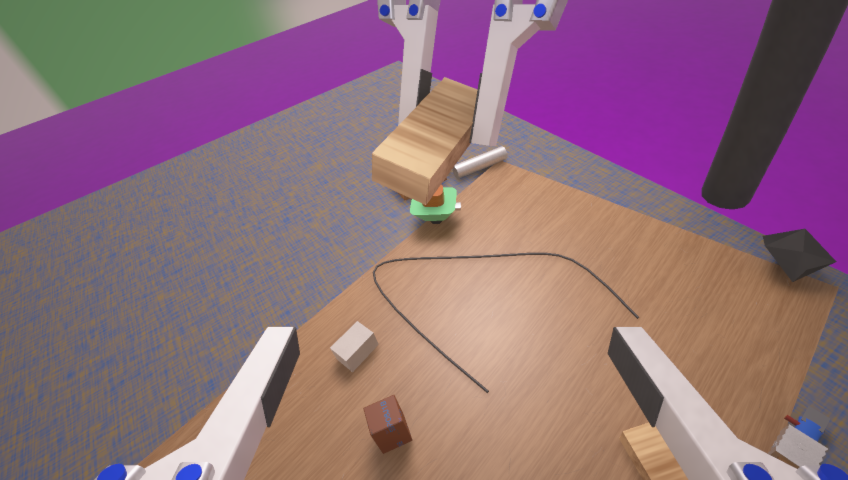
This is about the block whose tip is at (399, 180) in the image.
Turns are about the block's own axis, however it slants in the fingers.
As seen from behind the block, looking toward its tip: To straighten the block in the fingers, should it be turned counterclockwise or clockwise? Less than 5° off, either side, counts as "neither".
clockwise
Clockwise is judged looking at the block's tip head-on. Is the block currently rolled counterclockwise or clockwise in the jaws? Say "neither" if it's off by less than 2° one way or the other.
clockwise
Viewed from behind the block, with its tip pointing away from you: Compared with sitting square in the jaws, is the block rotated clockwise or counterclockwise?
counterclockwise
